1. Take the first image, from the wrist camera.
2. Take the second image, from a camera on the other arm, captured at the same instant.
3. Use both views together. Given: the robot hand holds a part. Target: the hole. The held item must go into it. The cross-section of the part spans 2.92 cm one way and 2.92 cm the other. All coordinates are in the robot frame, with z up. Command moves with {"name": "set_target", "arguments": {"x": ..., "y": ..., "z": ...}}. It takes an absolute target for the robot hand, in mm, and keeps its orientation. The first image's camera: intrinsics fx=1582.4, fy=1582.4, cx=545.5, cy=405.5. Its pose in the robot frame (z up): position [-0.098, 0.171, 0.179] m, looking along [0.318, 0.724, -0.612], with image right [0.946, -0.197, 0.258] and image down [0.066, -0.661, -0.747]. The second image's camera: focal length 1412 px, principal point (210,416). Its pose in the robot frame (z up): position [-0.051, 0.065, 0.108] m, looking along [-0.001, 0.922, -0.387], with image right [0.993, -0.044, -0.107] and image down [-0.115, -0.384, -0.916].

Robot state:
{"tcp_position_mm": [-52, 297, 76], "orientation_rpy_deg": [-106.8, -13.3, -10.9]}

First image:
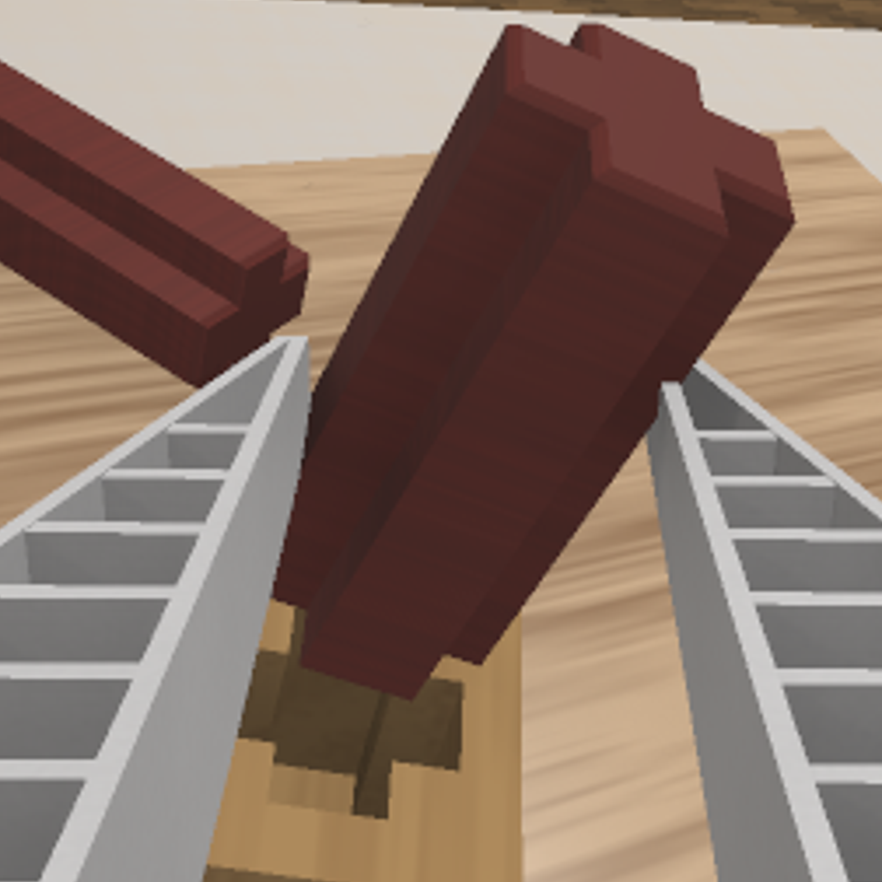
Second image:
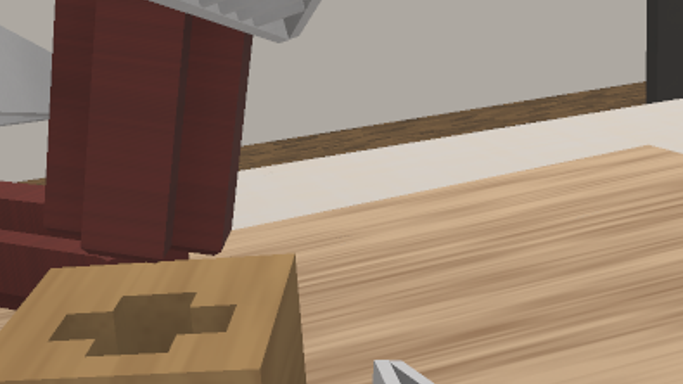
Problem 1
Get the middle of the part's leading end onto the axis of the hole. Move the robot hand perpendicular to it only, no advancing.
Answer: {"name": "set_target", "arguments": {"x": -53, "y": 291, "z": 76}}
